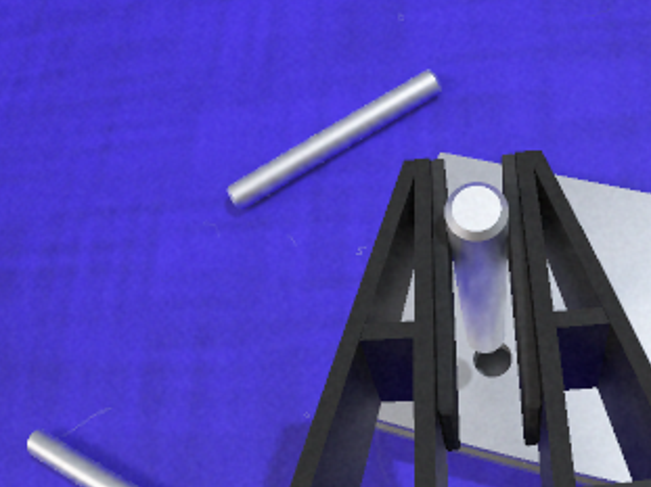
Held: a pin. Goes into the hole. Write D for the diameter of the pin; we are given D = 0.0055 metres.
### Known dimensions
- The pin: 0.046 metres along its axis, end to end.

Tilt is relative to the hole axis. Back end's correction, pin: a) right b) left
b

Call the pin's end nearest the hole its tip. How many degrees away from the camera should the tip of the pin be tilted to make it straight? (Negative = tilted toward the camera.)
-5.8°
